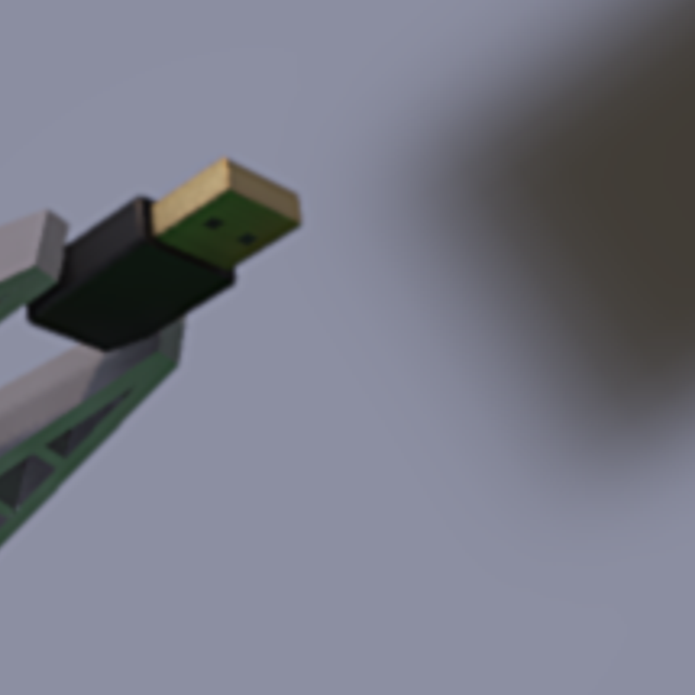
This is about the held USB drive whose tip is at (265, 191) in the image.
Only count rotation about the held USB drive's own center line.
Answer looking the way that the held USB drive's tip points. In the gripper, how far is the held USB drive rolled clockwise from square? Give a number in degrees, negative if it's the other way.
15.5
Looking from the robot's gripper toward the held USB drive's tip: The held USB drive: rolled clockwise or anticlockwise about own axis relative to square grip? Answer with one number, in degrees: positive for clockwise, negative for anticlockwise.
15.5
